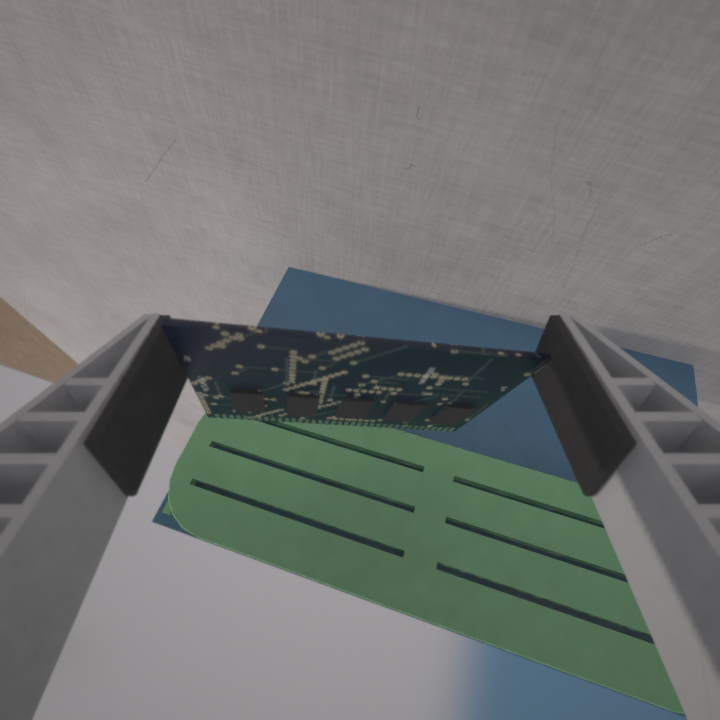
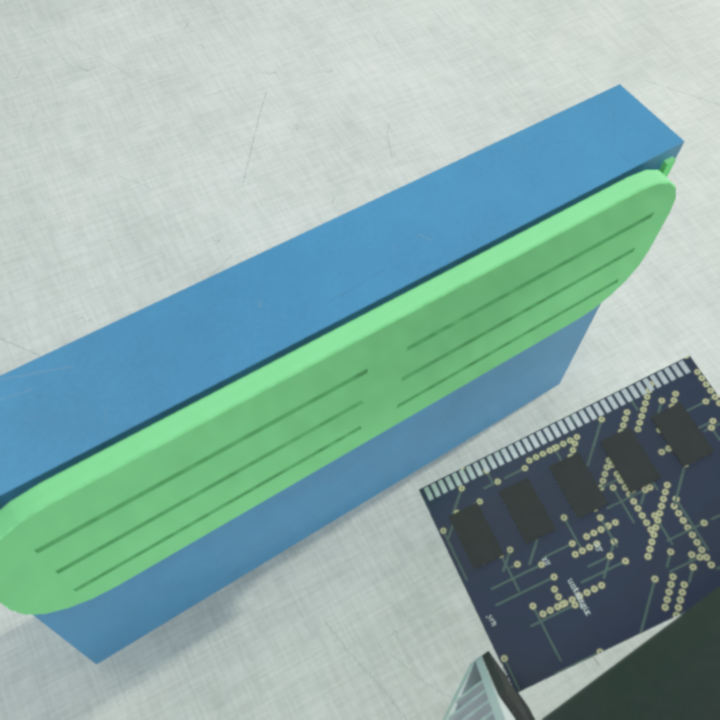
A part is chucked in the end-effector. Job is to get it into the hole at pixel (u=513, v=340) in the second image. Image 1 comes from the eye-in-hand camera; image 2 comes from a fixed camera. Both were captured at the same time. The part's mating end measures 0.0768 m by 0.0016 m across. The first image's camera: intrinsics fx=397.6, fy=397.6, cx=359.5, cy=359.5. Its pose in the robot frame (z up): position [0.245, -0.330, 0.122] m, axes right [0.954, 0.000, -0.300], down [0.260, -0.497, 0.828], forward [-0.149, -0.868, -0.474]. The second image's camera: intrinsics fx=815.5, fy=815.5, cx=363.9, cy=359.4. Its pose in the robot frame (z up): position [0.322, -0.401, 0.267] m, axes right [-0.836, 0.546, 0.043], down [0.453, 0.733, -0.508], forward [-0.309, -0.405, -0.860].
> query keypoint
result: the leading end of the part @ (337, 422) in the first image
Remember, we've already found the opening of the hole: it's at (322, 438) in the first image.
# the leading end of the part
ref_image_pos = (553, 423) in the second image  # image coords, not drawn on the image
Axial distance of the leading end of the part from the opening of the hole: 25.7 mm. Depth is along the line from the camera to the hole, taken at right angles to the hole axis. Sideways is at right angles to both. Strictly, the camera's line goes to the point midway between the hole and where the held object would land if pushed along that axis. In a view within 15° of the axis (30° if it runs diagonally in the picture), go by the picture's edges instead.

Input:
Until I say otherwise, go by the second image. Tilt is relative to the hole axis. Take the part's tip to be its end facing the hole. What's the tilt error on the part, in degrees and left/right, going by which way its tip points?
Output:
9° right
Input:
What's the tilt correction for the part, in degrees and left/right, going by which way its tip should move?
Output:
9° left
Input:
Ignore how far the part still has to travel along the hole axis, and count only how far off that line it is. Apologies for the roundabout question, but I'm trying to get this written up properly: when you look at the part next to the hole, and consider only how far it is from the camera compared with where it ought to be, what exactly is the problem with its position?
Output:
It's too close to the camera
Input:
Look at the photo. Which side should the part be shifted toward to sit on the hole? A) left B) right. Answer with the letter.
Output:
B
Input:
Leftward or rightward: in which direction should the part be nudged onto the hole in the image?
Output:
Rightward
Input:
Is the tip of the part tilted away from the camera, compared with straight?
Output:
Yes
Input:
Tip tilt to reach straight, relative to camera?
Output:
5° toward the camera.
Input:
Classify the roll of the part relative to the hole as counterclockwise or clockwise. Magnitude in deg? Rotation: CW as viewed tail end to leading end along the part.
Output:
Counterclockwise, 17 deg
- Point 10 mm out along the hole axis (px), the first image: (319, 428)
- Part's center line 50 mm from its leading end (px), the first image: (368, 347)
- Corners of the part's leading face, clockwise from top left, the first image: (215, 412), (449, 426), (450, 431), (214, 418)
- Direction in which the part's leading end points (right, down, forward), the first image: [-0.17, 0.44, 0.88]
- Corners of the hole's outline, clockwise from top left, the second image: (400, 402), (616, 279), (614, 284), (400, 406)
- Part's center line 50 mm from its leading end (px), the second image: (660, 607)
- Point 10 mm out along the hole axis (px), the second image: (536, 367)
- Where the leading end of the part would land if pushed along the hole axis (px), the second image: (491, 350)
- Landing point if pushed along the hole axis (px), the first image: (341, 447)
